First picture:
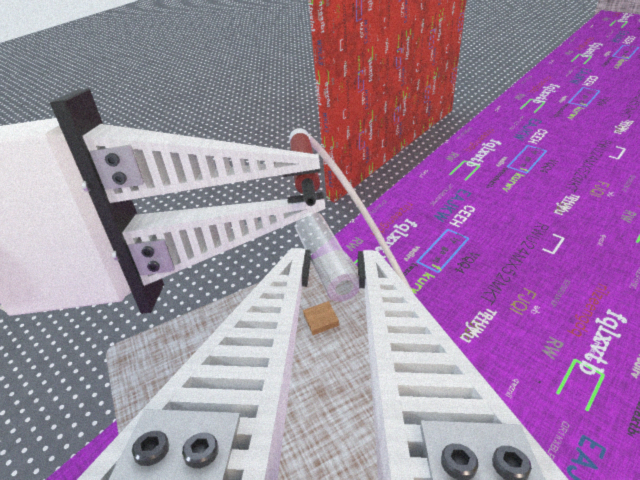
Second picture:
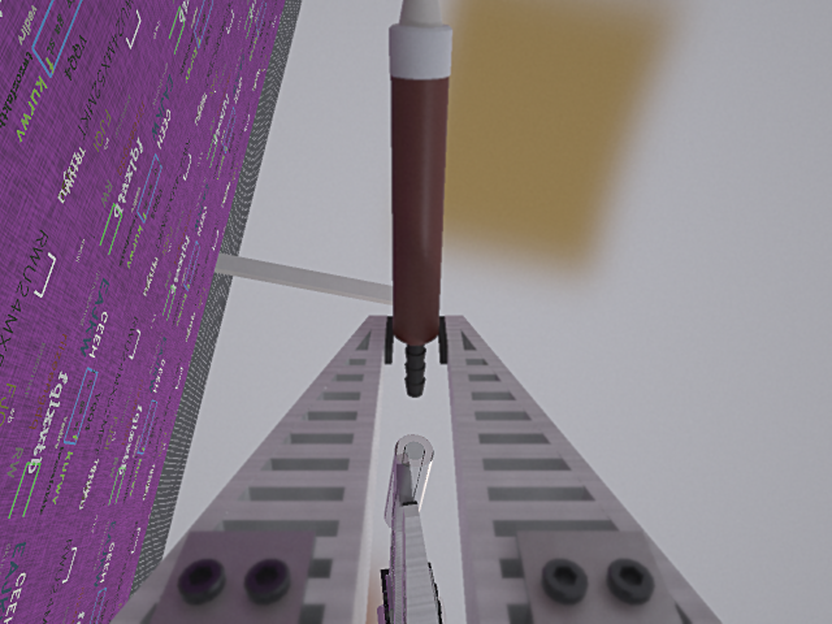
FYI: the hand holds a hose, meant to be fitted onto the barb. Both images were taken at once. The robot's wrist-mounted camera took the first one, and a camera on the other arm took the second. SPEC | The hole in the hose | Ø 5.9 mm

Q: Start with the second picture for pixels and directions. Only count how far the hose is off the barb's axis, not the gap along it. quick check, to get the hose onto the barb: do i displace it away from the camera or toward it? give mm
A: away from the camera, 1.9 mm
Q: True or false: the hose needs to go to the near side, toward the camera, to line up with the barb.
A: False
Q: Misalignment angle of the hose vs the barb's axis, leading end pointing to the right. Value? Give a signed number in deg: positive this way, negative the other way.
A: +6
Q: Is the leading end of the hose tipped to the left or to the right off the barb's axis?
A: Right
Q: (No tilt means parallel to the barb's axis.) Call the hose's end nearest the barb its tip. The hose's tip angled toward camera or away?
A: toward
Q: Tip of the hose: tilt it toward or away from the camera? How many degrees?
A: Away, 11°
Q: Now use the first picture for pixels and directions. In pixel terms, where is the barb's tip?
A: (310, 201)
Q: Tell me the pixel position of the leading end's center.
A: (309, 223)
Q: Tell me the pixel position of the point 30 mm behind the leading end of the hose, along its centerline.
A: (336, 272)
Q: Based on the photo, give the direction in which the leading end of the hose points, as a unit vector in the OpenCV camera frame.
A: [-0.30, -0.55, 0.78]
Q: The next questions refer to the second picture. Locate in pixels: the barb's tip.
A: (414, 392)
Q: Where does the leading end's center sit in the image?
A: (414, 450)
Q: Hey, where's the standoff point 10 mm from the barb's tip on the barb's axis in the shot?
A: (414, 420)
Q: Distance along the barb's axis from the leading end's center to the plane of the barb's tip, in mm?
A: 19.4 mm
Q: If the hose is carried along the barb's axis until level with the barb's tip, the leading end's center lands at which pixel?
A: (415, 397)
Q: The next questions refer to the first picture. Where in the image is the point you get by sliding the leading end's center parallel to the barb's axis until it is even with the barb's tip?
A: (306, 201)
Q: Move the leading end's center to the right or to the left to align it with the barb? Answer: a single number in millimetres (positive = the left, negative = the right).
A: -1.9
